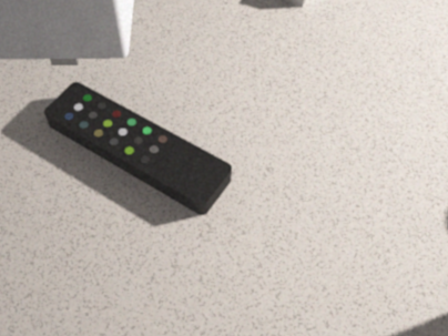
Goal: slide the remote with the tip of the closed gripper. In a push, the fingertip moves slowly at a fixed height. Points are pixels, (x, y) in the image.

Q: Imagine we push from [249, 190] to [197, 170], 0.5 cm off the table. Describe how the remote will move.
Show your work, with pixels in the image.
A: In the image, it goes mostly left.
The center of mass is at [135, 144].
The push's line passes through the center of mass.
Pushing left, through the center of mass, slides it with almost no turn.
Answer: It slides along with almost no turn.
